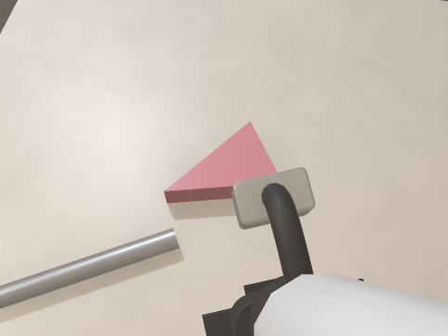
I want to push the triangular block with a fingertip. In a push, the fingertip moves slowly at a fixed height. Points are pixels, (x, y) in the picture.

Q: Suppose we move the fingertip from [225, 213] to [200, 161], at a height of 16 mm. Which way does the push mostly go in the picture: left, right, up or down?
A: up

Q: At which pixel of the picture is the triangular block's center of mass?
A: [232, 170]

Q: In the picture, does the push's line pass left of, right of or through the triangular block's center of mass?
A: Left of it

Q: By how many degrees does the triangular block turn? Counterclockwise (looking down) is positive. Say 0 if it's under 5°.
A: -43
